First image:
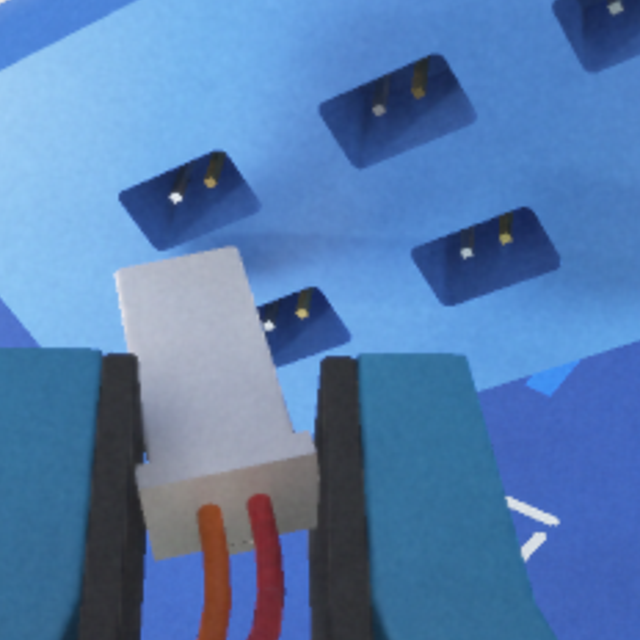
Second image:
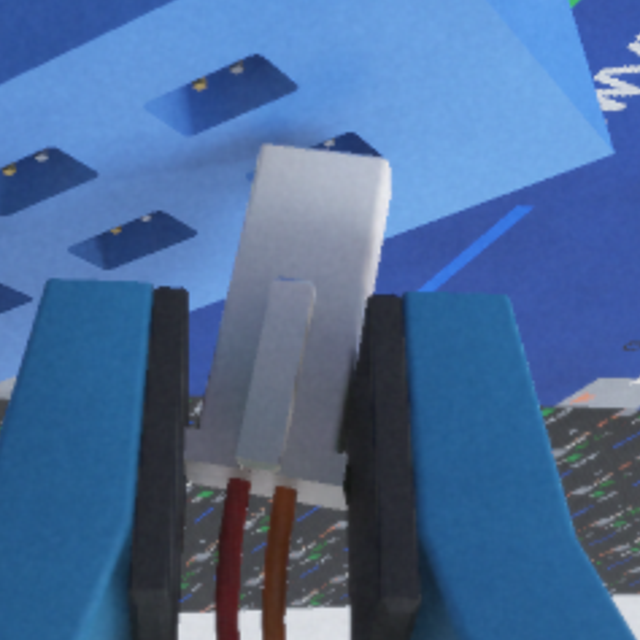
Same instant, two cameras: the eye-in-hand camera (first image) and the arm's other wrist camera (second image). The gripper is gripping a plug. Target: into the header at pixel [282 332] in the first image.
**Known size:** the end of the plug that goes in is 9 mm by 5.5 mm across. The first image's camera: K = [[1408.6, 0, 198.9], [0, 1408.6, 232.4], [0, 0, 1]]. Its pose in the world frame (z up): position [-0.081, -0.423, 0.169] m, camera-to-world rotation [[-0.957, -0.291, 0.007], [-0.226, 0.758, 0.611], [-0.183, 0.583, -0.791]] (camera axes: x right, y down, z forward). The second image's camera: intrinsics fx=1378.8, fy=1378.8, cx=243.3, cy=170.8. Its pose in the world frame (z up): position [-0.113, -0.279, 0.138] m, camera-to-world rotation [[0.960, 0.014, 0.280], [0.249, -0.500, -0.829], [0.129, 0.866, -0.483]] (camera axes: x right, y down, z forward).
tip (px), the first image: (180, 285)
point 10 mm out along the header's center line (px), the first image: (262, 423)
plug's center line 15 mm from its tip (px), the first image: (213, 420)
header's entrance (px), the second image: (220, 97)
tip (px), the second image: (327, 166)
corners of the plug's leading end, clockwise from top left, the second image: (260, 139), (389, 156), (391, 192), (268, 176)
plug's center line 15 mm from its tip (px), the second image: (286, 367)
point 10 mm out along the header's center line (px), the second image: (239, 228)
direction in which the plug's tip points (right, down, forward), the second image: [0.20, -0.88, 0.43]
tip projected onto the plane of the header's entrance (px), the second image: (320, 130)
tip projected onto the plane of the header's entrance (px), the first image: (188, 261)

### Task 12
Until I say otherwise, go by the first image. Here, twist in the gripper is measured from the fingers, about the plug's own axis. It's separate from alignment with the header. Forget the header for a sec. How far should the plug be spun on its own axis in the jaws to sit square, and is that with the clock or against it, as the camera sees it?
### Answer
8 degrees with the clock

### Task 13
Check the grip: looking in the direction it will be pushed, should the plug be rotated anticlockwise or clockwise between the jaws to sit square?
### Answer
It should be rotated clockwise between the jaws.

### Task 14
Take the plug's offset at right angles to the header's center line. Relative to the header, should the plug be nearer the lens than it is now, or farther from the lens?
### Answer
Farther

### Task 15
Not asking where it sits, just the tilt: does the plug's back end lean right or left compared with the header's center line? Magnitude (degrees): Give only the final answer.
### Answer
18 degrees right

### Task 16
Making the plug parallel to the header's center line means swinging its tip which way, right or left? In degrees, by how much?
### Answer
18 degrees right

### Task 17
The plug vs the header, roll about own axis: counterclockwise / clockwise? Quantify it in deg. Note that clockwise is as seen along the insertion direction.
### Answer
25 degrees clockwise

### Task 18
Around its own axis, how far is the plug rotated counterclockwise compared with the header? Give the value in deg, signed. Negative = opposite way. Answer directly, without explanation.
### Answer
-25

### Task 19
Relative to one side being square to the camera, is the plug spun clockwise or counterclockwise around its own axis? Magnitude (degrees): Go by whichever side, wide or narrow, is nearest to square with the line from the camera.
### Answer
3 degrees clockwise

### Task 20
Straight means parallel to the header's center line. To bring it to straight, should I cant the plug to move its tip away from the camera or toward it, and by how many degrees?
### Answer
Tip toward the camera, 7°

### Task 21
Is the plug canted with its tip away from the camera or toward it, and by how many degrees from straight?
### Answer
Tip away from the camera, 7°

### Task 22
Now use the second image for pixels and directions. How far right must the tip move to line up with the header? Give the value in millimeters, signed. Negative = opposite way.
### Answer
-6.4

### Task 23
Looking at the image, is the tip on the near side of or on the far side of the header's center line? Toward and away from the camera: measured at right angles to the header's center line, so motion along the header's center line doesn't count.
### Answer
far side

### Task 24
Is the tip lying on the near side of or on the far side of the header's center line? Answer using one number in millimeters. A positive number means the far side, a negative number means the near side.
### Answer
+6.6
